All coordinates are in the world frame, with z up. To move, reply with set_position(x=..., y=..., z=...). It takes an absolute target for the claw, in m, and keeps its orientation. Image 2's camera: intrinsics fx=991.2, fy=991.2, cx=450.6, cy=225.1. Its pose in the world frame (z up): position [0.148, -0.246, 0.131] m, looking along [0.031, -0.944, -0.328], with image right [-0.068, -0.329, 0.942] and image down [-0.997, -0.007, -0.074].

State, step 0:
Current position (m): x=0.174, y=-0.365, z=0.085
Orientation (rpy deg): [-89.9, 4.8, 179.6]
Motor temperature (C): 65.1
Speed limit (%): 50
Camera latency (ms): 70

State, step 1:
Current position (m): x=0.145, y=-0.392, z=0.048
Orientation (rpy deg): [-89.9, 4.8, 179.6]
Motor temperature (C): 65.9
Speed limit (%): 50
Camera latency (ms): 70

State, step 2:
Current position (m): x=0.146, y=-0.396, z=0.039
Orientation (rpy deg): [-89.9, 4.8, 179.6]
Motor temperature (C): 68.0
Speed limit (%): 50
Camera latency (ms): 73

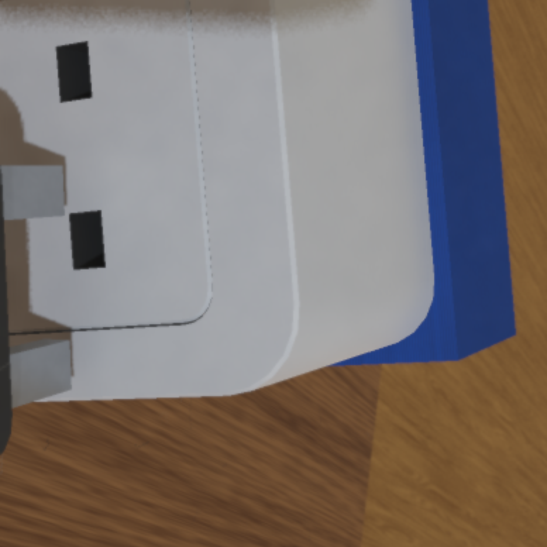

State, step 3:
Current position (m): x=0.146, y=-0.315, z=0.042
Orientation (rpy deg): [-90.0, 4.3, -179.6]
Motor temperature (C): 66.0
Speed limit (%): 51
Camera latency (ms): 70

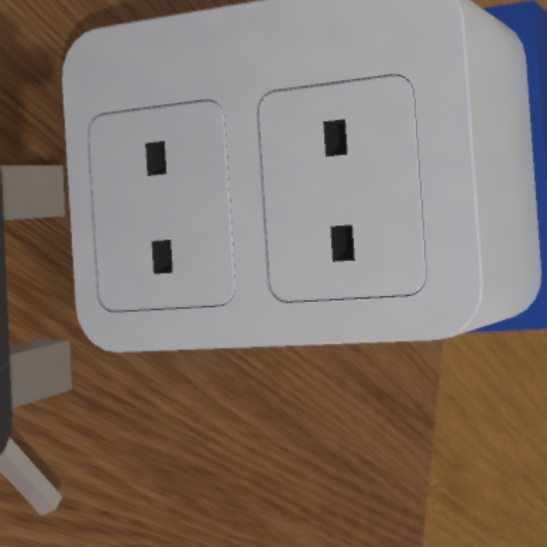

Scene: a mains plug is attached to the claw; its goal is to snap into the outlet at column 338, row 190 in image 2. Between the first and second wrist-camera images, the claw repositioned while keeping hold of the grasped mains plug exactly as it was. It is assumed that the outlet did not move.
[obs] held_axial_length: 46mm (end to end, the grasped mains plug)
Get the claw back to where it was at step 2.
set_position(x=0.146, y=-0.396, z=0.039)
